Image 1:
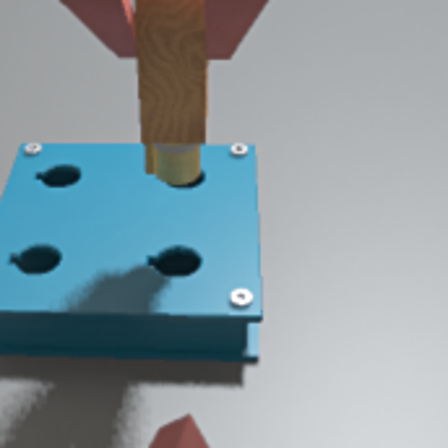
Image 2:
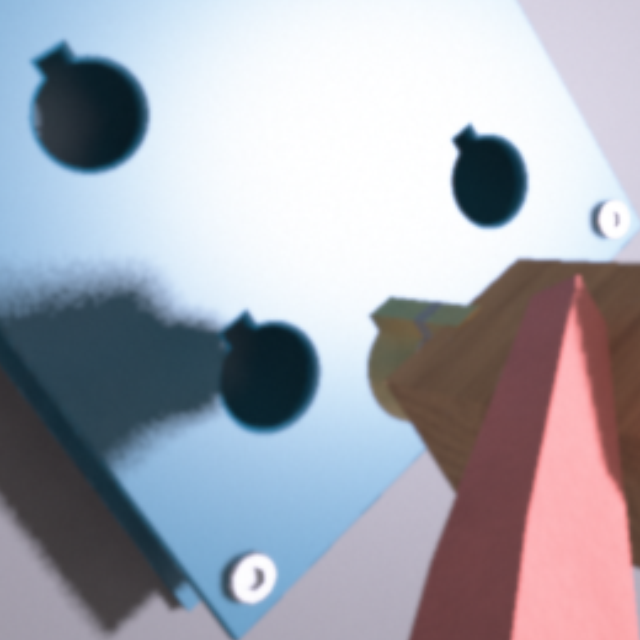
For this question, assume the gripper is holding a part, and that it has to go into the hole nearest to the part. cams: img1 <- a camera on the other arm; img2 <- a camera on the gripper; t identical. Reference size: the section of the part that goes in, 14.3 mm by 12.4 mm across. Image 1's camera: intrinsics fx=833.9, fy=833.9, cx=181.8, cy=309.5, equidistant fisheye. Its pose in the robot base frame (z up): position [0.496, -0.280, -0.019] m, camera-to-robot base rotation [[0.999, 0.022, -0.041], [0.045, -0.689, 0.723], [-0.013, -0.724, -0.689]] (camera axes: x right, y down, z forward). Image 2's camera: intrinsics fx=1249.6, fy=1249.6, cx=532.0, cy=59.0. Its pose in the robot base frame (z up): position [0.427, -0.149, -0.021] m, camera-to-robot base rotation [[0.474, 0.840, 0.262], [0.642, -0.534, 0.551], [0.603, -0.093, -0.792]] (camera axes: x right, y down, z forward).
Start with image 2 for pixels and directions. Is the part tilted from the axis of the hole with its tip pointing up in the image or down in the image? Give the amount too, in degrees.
0°
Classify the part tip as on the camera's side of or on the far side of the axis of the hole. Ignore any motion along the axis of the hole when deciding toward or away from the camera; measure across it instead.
Far side
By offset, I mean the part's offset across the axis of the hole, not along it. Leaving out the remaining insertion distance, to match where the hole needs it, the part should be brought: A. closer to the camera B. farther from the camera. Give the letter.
A
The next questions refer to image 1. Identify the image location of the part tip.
[177, 171]
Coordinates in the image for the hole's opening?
[177, 261]
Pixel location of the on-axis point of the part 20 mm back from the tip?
[175, 105]
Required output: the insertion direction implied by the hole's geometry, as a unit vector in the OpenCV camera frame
[0.01, 0.72, 0.69]
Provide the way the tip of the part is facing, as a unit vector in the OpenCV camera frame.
[0.01, 0.72, 0.69]
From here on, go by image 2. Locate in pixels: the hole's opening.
[270, 376]
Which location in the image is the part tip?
[413, 363]
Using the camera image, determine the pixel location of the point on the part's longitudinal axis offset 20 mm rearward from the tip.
[521, 384]
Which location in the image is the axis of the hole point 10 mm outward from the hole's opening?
[307, 386]
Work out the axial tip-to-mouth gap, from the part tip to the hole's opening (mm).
25
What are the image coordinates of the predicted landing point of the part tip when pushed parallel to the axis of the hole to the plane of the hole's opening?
[307, 343]
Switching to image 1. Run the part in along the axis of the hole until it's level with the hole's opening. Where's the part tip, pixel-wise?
[178, 246]
